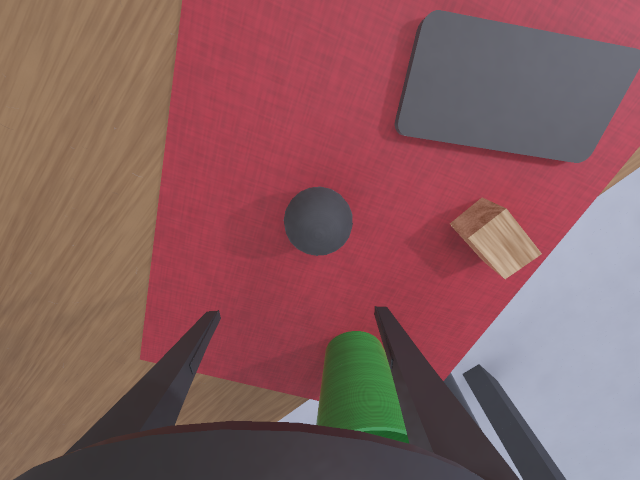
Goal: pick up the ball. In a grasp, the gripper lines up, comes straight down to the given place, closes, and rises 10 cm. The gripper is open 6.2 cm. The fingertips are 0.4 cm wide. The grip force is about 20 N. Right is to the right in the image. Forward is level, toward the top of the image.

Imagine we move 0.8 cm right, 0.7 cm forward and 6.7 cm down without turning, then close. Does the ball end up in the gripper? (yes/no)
no

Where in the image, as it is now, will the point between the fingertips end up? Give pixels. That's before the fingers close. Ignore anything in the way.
[316, 231]

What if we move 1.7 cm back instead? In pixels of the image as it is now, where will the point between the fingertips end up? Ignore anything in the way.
[298, 343]

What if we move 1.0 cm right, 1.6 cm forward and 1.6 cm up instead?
[321, 306]

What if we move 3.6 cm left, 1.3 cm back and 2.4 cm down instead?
[230, 300]

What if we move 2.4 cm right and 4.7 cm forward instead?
[366, 197]
